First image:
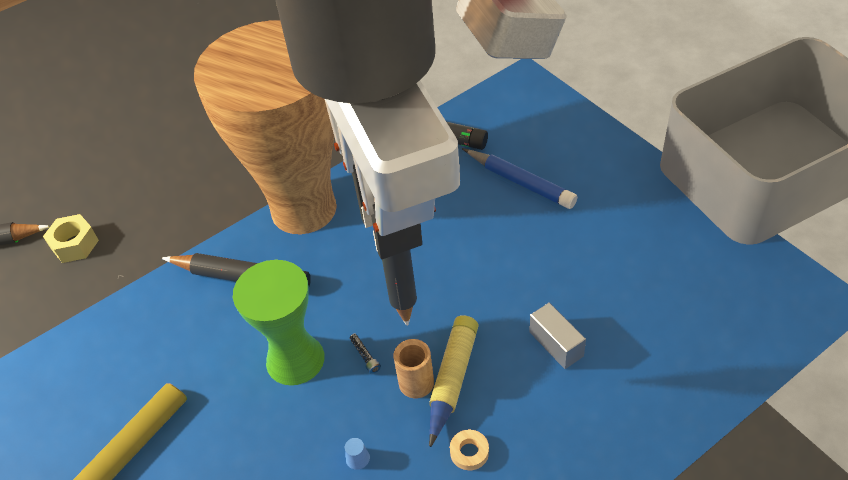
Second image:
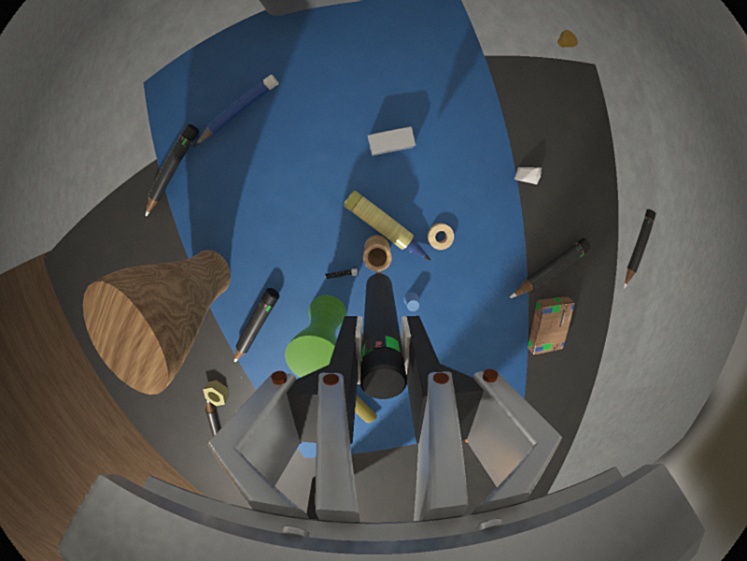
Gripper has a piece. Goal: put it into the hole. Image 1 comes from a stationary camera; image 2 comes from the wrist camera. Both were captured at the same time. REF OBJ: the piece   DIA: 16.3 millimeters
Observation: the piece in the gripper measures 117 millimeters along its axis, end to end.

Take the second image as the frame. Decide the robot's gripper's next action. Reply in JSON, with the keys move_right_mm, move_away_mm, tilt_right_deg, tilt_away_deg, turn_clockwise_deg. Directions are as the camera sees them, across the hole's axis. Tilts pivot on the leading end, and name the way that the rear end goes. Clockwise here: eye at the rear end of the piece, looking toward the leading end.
{"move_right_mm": 0.0, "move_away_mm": 0.1, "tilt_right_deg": 0, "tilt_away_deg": 0, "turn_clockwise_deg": 0}
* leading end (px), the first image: [407, 324]
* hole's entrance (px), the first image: [411, 354]
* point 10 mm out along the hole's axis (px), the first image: [410, 345]
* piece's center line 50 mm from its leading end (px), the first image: [399, 274]
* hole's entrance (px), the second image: [377, 258]
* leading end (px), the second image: [378, 271]
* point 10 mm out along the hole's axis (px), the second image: [377, 261]
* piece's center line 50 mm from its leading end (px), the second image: [379, 301]
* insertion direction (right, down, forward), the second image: [0.00, -0.36, 0.93]
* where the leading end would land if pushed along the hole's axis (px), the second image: [377, 257]
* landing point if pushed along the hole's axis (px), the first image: [412, 354]
